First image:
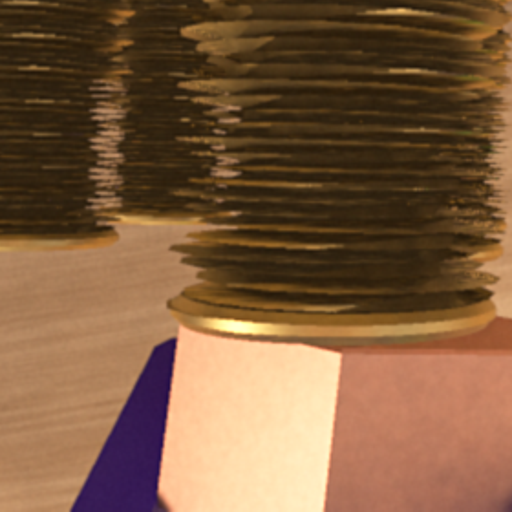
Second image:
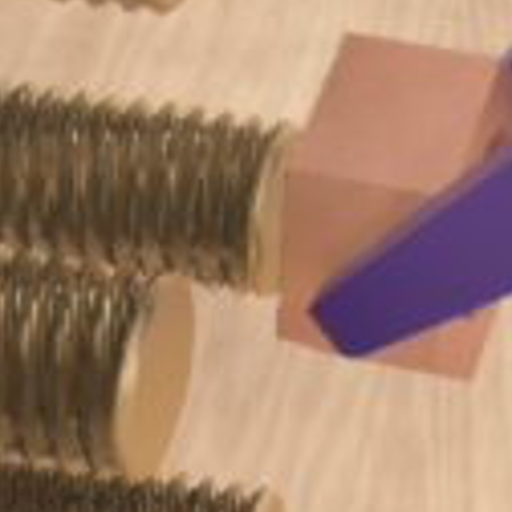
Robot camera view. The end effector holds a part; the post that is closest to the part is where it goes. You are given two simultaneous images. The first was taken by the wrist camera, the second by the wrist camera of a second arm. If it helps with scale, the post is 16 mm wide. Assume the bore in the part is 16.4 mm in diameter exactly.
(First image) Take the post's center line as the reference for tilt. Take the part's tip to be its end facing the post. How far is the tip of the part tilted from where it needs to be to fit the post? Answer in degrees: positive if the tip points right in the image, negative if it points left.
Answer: +4°
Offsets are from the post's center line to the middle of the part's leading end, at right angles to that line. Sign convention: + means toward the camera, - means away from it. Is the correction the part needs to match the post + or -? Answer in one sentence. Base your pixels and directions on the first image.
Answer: The correction is -.
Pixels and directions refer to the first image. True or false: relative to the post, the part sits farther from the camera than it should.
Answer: False
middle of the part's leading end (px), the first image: [372, 317]
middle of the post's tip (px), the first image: [410, 255]
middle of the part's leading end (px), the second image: [332, 195]
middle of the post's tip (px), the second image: [286, 211]
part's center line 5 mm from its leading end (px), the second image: [389, 205]
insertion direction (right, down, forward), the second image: [-0.98, -0.14, 0.12]
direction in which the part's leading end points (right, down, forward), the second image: [-0.97, -0.16, 0.19]
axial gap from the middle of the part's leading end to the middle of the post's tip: 4.6 mm
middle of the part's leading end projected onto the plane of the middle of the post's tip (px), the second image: [280, 187]
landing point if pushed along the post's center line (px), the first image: [374, 258]
